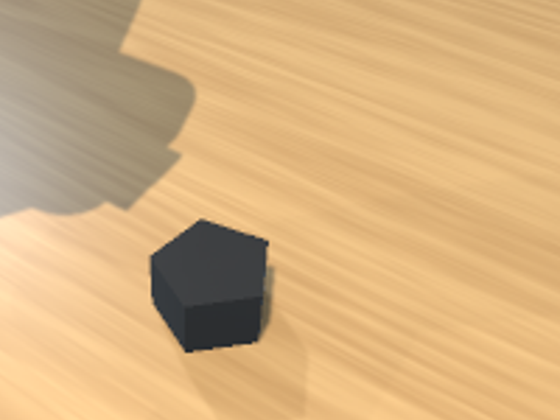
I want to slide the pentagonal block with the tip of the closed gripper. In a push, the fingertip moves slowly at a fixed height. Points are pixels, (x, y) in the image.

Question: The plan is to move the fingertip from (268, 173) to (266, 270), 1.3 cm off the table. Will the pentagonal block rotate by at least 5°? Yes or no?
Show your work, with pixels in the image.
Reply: In the image, it goes mostly down.
The center of mass is at (212, 286). Projected to the push's height, it's at (212, 281).
The push's line passes right of the center of mass.
Pushing down, right of the center of mass, turns it clockwise.
Answer: Yes
